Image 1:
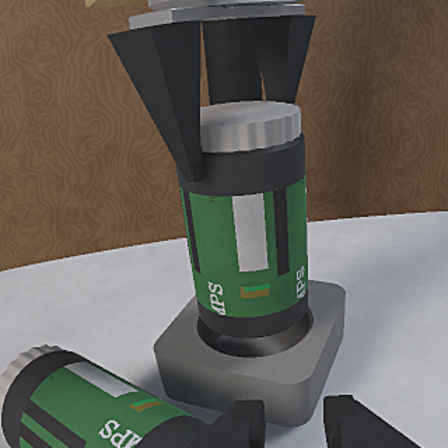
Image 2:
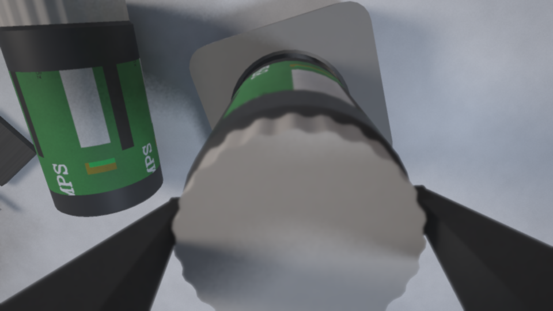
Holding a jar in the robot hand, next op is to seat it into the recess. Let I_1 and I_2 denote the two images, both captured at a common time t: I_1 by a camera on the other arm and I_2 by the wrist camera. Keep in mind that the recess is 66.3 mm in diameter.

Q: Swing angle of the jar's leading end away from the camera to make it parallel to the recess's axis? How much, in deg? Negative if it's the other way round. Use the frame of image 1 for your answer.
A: 0
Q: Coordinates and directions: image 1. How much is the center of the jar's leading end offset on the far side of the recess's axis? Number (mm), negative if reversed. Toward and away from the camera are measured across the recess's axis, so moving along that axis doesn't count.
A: 0.0
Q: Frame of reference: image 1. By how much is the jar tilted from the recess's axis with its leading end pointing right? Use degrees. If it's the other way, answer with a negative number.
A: 0
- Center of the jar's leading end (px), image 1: (253, 306)
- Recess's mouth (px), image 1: (254, 319)
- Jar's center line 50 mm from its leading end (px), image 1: (246, 229)
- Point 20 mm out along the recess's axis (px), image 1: (252, 291)
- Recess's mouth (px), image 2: (290, 112)
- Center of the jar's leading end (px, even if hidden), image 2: (290, 117)
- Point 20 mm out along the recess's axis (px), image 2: (291, 123)
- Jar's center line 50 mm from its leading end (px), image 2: (292, 150)
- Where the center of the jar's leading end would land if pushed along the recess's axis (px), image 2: (290, 112)
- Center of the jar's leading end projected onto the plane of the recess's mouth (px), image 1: (254, 319)
